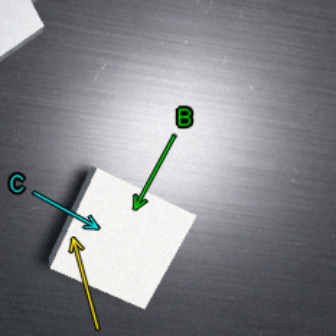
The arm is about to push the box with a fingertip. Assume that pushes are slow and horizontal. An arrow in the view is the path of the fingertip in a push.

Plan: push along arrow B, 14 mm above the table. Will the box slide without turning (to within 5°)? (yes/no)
yes
